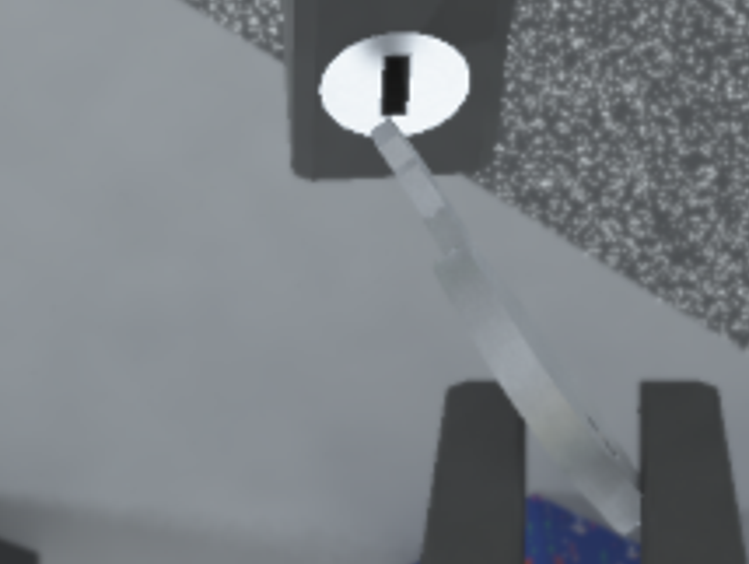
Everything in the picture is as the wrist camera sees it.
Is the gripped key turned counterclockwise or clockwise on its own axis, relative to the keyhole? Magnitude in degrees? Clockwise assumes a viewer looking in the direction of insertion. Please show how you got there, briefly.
Across its tip, its midline runs from (376, 137) to (395, 123)
Matched to the keyhole, that would run from (374, 133) to (396, 127)
So it's rolled about 30° counterclockwise
=> Counterclockwise, 30 deg
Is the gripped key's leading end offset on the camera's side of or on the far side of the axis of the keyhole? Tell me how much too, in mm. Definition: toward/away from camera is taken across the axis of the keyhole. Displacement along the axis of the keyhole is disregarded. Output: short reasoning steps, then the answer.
Tip at (385, 130), keyhole at (395, 85)
Gap along the axis ≈ 4.6 mm
Pushed straight in, it lands at (381, 92)
Its miss has a component of 5.3 px away from the camera
Scale that way ≈ 7.56 px/mm
Offset = 5.3 / 7.56 = 0.7 mm
=> Far side, 0.7 mm
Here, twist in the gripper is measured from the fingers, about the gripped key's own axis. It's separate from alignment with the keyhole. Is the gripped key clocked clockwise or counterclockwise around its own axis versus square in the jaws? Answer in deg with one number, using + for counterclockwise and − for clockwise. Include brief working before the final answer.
Across its tip, its midline runs from (376, 137) to (395, 123)
Square in the fingers, that would run from (374, 134) to (396, 126)
So it's rolled about 25° counterclockwise
=> +25
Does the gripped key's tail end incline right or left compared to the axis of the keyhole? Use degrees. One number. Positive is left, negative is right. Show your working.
Tip at (385, 130)
30 mm back along its center line: (531, 363)
If it were straight, that would be at (420, 418)
The difference has a component of 116.1 px right
At about 12.99 px/mm, that's 116.1 / 12.99 = 8.9 mm
Its tail end leans asin(8.9 / 30) = 17° that way, so its tip points left
=> -17
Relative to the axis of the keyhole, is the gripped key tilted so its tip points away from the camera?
Yes
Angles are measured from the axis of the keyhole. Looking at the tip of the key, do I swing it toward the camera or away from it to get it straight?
Toward
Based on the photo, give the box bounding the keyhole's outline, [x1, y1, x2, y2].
[379, 53, 412, 116]
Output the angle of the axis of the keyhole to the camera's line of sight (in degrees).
47 deg
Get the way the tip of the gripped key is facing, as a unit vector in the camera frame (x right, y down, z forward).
[-0.44, -0.52, 0.73]
